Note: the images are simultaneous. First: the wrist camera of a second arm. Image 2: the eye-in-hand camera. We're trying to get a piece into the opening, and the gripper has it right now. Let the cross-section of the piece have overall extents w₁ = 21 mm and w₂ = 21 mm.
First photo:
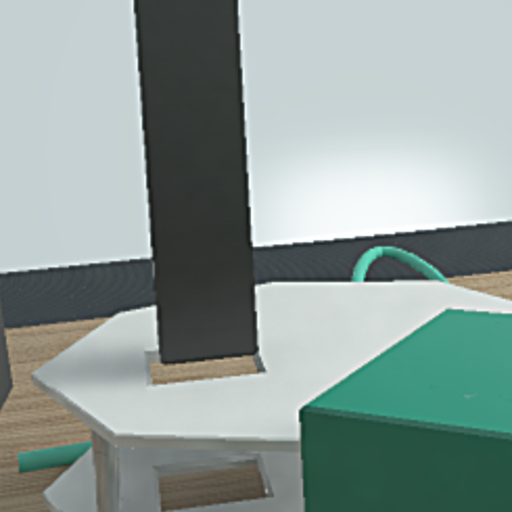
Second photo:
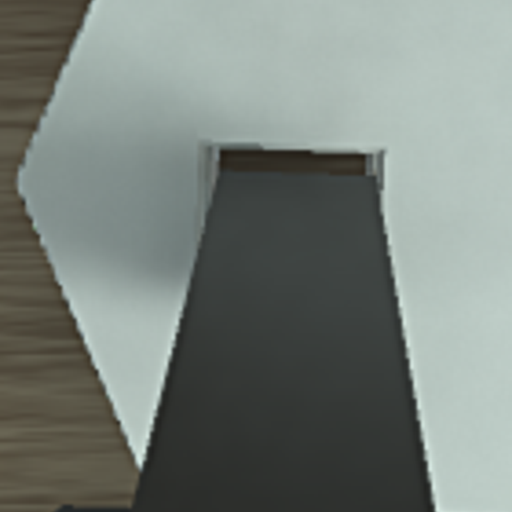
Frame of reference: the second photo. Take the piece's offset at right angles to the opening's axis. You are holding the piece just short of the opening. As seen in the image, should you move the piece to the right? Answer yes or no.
No
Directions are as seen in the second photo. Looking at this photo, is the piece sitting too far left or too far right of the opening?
It's sitting too far right.
